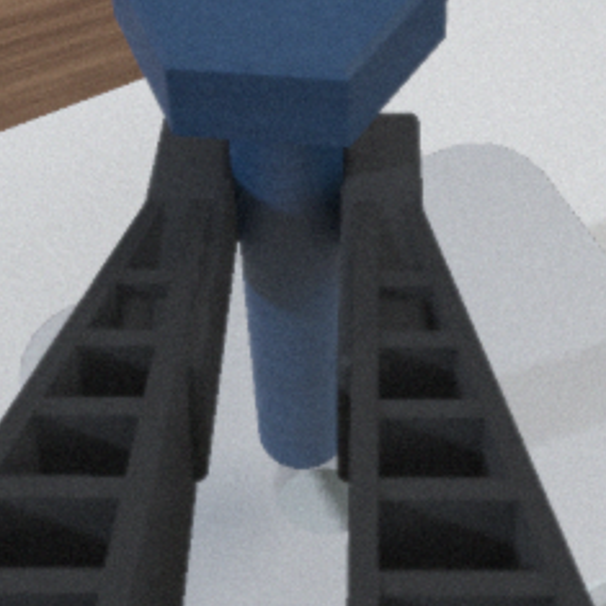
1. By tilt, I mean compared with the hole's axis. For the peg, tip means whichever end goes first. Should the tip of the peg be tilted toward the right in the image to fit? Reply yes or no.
no
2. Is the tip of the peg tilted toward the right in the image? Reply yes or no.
yes
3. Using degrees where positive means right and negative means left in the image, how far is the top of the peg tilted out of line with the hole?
-3°
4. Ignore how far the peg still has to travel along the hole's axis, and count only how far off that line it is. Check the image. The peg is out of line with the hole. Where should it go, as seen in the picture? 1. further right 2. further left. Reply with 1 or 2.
1
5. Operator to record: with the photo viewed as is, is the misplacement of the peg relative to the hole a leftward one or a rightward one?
Leftward
